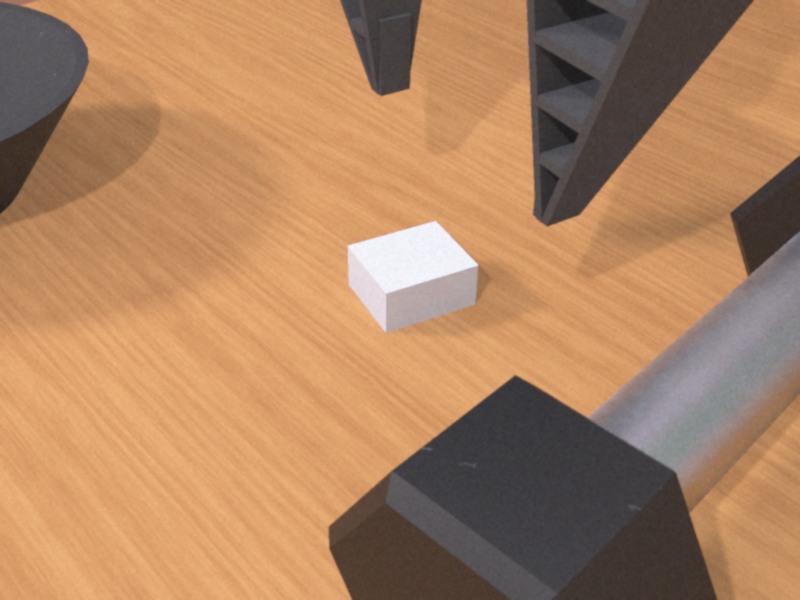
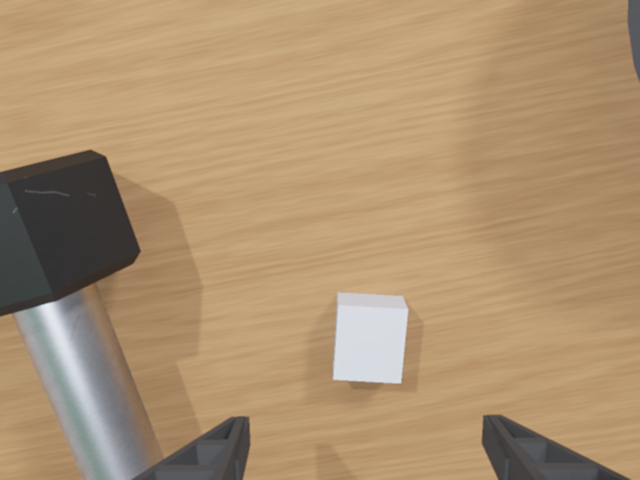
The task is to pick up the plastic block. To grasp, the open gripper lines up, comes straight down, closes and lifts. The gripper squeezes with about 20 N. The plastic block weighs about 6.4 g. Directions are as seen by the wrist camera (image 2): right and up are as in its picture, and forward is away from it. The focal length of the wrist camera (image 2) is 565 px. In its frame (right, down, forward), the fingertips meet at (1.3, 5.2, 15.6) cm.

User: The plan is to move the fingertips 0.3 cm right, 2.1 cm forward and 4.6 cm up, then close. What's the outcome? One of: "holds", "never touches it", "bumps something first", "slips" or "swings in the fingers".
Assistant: never touches it

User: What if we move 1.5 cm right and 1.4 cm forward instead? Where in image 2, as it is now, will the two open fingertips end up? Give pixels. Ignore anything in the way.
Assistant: (304, 415) and (517, 414)

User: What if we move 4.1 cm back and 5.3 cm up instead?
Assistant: (225, 237) and (538, 233)

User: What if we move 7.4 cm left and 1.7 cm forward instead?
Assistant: (14, 411) and (222, 410)

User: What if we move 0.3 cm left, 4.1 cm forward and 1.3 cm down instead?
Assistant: (255, 428) and (438, 426)

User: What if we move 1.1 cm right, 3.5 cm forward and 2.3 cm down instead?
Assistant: (296, 461) and (485, 460)
